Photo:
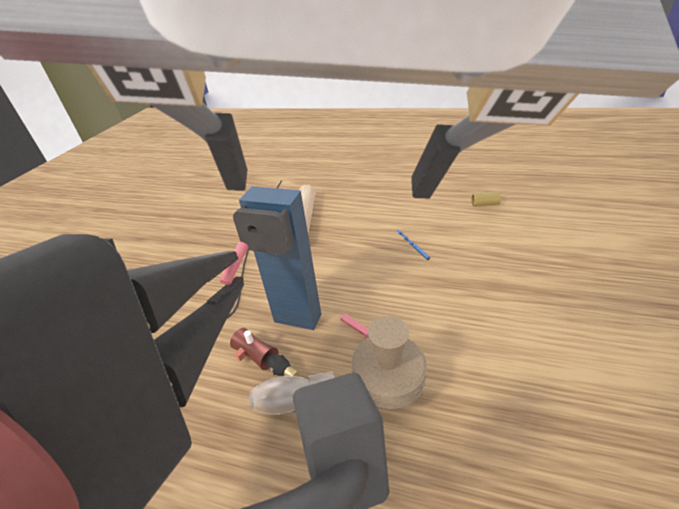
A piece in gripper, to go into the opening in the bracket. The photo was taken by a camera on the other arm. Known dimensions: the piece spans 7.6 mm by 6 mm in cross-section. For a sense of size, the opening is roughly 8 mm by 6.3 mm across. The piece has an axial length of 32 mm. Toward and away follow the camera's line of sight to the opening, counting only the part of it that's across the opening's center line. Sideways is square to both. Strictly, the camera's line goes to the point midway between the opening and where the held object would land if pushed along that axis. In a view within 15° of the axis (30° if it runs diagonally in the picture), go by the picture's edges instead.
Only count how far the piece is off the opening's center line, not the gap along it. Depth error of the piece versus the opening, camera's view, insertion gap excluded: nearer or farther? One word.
farther

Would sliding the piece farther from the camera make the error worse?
Yes

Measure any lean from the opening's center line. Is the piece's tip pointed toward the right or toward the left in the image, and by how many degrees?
Toward the left, 11°

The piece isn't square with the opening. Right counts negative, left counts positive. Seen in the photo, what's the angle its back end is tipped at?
-11°

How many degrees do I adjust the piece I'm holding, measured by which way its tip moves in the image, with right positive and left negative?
11°

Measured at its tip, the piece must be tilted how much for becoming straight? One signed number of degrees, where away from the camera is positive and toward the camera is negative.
+11°

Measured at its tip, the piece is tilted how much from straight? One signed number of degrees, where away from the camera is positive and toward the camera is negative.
-11°

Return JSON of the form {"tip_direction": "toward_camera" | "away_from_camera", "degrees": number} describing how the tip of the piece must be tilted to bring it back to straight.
{"tip_direction": "away_from_camera", "degrees": 11}
